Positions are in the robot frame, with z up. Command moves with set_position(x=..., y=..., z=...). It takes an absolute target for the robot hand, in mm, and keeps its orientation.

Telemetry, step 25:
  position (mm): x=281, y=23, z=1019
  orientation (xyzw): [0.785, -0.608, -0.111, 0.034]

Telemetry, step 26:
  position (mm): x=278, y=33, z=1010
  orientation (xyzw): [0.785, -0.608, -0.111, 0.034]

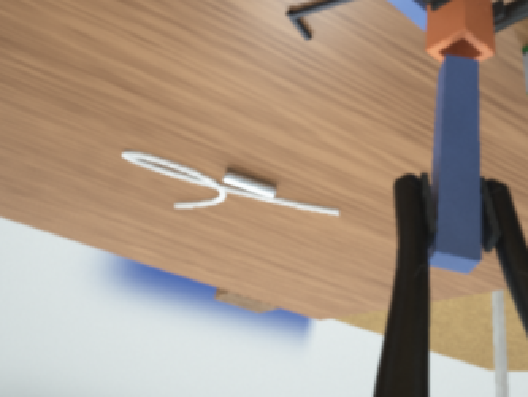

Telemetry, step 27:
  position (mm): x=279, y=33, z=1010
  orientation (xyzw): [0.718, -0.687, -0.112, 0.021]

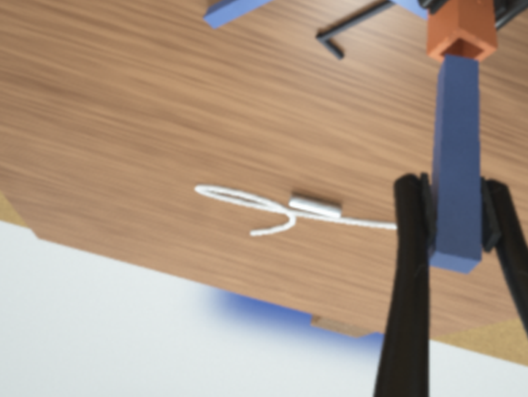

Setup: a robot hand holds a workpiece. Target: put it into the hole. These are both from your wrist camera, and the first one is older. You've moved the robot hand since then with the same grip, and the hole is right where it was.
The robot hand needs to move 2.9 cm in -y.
set_position(x=279, y=4, z=1010)
